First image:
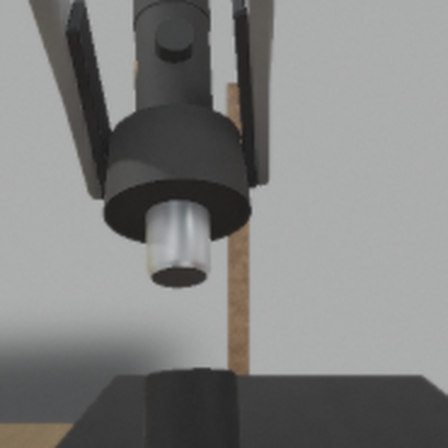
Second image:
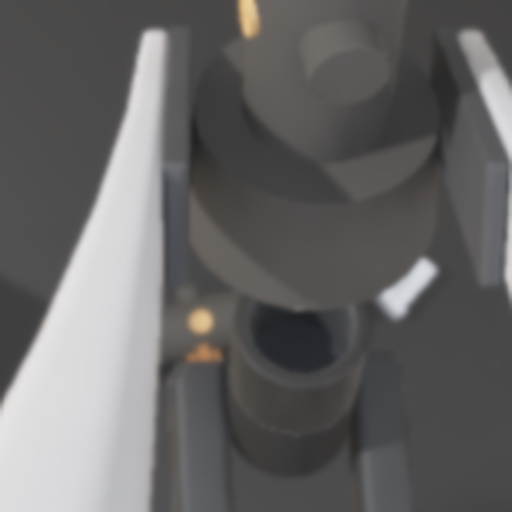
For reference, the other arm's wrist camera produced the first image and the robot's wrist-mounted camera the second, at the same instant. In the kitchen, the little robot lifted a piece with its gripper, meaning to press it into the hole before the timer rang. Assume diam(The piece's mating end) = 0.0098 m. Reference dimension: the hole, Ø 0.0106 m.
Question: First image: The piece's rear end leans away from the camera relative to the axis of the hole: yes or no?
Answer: yes
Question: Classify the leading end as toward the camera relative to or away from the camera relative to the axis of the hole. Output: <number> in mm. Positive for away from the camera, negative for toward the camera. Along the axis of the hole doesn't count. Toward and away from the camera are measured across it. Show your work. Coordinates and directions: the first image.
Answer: The first image: leading end at [179, 277], hole at [190, 374]
The second image: leading end at [301, 273], hole at [301, 322]
Let g be the gap along the axis, d the offset away from the first image's camera, and s the offset to the right in the first image
s ≈ -1.2 mm
In the first image it looks 14.4 mm out along the axis: 0.99 g - 0.13 d = 14.4
In the second image it looks 4.5 mm out along the axis: 0.46 g + 0.86 d + 0.23 s = 4.5
Solving: g = 14.3 mm, d = -2.1 mm
So: -2.1
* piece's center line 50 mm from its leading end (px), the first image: [171, 6]
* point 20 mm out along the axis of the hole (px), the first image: [186, 244]
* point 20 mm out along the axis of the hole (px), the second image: [316, 223]
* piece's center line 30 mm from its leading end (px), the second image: [321, 52]
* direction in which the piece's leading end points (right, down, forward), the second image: [-0.01, 0.73, 0.68]
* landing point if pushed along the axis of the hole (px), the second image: [292, 341]
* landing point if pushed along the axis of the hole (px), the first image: [182, 372]
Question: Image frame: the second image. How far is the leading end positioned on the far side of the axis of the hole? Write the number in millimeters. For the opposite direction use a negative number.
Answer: -2.2
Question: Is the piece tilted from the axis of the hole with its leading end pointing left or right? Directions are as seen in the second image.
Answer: right
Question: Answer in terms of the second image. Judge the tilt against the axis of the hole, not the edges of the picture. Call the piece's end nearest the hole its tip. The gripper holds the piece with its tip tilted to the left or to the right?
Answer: The tip is tilted to the right.
